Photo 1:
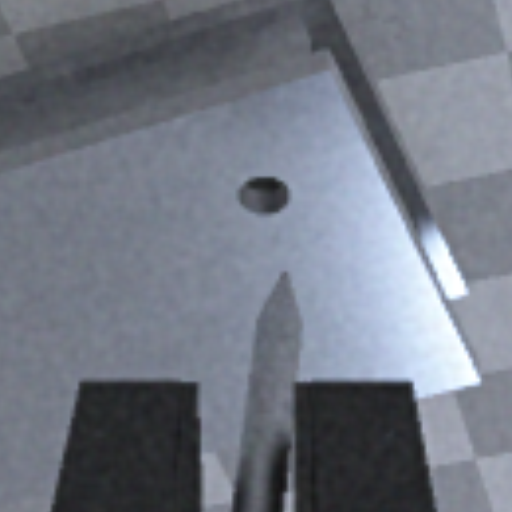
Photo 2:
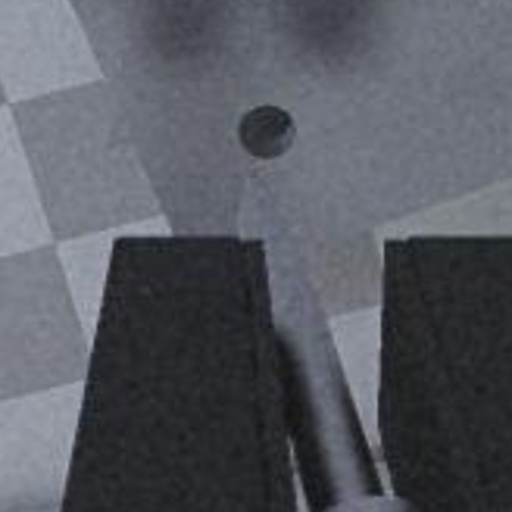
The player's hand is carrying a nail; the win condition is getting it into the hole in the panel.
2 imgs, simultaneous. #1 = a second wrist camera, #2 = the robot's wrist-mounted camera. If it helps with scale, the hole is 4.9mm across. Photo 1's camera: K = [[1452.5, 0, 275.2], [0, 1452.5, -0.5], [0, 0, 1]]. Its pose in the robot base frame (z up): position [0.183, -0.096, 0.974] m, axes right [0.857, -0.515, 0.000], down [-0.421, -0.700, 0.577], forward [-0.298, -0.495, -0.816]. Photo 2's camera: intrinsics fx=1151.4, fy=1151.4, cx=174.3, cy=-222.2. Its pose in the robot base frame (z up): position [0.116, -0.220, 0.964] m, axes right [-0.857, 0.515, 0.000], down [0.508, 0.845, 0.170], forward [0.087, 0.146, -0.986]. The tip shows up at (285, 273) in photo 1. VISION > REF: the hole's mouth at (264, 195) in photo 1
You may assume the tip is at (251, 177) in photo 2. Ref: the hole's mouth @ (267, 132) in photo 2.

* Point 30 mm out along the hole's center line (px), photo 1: (261, 460)
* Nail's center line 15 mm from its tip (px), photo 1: (270, 405)
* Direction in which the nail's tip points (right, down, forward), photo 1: [0.09, -0.56, 0.82]
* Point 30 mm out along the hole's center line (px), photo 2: (307, 367)
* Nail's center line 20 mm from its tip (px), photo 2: (302, 350)
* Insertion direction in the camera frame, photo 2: [0.00, -0.17, 0.99]
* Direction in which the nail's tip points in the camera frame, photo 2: [-0.09, -0.19, 0.98]
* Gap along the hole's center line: 9.2 mm
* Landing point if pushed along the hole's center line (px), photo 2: (244, 122)
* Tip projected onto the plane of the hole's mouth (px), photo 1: (284, 202)
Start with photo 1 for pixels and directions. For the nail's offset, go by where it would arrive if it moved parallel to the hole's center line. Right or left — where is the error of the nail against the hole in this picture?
Right
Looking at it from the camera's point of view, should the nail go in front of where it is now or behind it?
front
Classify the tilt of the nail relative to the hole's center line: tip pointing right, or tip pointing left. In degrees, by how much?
5° right
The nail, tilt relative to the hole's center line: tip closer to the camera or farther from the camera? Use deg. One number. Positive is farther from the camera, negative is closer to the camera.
1
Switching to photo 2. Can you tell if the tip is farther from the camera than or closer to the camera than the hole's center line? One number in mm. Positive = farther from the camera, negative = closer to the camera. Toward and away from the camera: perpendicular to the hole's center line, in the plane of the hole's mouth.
-1.2
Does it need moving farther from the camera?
Yes.
